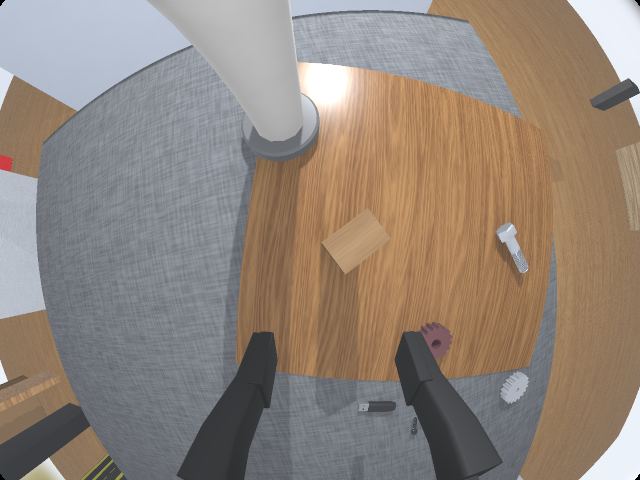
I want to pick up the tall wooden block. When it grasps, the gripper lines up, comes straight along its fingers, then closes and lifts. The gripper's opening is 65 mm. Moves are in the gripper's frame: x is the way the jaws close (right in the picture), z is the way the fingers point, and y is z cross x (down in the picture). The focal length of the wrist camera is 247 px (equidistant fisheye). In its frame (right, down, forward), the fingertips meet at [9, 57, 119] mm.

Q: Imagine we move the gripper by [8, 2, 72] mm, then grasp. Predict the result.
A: It slips out as the fingers close.

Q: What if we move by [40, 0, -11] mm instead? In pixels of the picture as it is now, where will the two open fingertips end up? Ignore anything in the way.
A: [353, 364] and [467, 352]

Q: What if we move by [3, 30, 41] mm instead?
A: [291, 332] and [380, 332]
